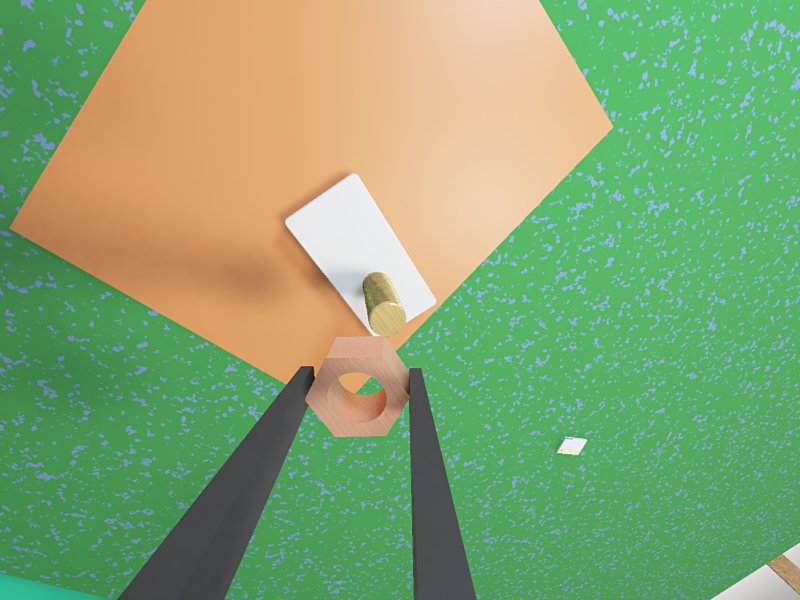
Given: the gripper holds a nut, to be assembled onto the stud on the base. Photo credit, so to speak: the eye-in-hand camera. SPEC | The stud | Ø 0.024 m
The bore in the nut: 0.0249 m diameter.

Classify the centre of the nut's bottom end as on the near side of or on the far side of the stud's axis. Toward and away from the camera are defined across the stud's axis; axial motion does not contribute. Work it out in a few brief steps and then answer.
Leading end at [363, 373], stud at [388, 320]
Gap along the axis ≈ 44.8 mm
Pushed straight on, it lands at [358, 329]
Its miss has a component of 2.8 px to the far side
Scale that way ≈ 1.46 px/mm
Offset = 2.8 / 1.46 = 1.9 mm
Answer: Far side

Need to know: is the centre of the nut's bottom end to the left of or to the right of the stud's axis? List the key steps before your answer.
Leading end at [363, 373], stud at [388, 320]
Gap along the axis ≈ 44.8 mm
Pushed straight on, it lands at [358, 329]
Its miss has a component of 30.8 px left
Scale that way ≈ 1.65 px/mm
Offset = 30.8 / 1.65 = 18.7 mm
Answer: Left

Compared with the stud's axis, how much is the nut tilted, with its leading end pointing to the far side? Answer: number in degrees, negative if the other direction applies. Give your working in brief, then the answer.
Leading end at [363, 373]
20 mm back along its center line: [357, 398]
If it were straight, that would be at [366, 400]
The difference has a component of 4.2 px to the near side
At about 1.9 px/mm, that's 4.2 / 1.9 = 2.2 mm
Its tail end leans asin(2.2 / 20) = 6° that way, so its leading end points to the far side
Answer: 6

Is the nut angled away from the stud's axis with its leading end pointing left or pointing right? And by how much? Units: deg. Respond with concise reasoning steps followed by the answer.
Leading end at [363, 373]
20 mm back along its center line: [357, 398]
If it were straight, that would be at [366, 400]
The difference has a component of 8.0 px left
At about 2.41 px/mm, that's 8.0 / 2.41 = 3.3 mm
Its tail end leans asin(3.3 / 20) = 9° that way, so its leading end points right
Answer: Right, 9°
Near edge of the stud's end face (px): [385, 304]
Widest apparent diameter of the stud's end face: 35 px
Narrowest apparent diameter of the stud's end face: 31 px
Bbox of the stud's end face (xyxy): [370, 304, 405, 336]
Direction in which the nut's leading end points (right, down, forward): [0.01, -0.31, 0.95]
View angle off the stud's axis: 27°
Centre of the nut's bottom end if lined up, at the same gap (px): [400, 361]
